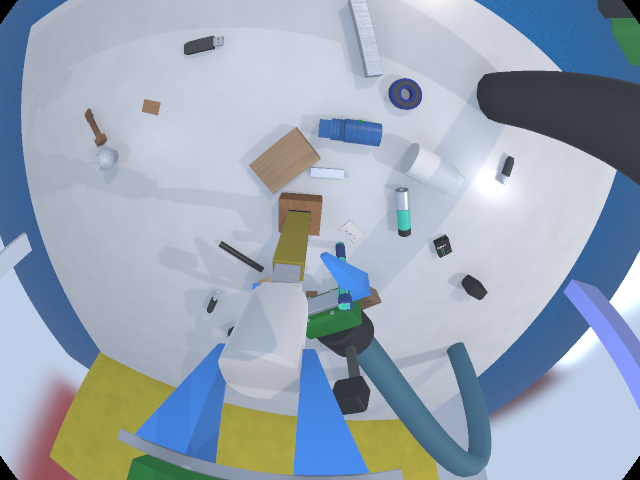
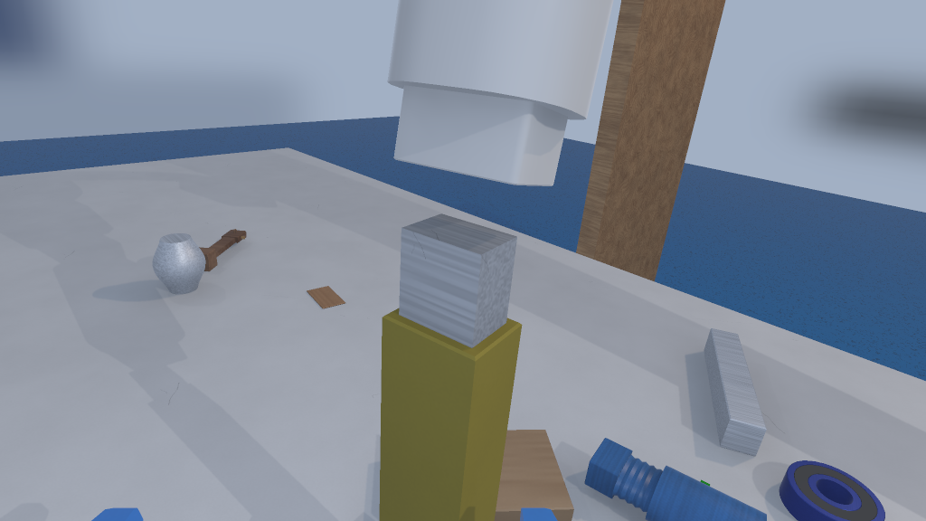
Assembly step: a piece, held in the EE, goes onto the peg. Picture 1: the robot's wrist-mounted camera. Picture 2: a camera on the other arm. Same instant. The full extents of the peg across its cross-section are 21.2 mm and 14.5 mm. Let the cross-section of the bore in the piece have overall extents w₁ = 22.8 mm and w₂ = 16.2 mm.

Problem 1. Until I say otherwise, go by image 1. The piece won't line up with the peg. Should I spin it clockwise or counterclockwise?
Spin it 5° clockwise.
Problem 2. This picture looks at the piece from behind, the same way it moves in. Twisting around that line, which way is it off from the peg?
Counterclockwise.
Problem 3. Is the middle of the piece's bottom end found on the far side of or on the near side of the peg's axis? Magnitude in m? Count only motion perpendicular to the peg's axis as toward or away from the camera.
0.0040 m to the near side
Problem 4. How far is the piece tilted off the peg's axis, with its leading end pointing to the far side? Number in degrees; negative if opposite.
11
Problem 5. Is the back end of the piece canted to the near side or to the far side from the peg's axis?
Near side
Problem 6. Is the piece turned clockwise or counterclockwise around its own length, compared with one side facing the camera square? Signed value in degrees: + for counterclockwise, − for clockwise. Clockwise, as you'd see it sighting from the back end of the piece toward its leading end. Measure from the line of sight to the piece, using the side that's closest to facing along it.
18
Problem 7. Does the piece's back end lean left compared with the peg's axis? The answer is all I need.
Yes
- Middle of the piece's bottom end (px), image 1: [282, 295]
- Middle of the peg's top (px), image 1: [284, 288]
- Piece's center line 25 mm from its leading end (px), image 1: [276, 316]
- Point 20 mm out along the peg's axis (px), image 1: [281, 306]
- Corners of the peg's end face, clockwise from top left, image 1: [270, 280], [298, 282], [297, 296], [271, 293]
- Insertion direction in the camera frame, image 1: [0.02, -0.51, 0.86]
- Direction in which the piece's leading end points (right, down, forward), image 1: [0.02, -0.32, 0.95]
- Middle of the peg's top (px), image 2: [459, 232]
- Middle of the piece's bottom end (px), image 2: [475, 173]
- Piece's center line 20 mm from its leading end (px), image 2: [492, 76]
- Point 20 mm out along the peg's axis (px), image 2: [466, 140]
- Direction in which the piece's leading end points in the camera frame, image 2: [-0.17, 0.96, 0.23]
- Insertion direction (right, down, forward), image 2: [-0.07, 0.91, 0.40]
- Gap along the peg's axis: 0.0126 m
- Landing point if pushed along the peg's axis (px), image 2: [470, 227]
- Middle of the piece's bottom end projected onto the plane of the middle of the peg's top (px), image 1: [284, 284]
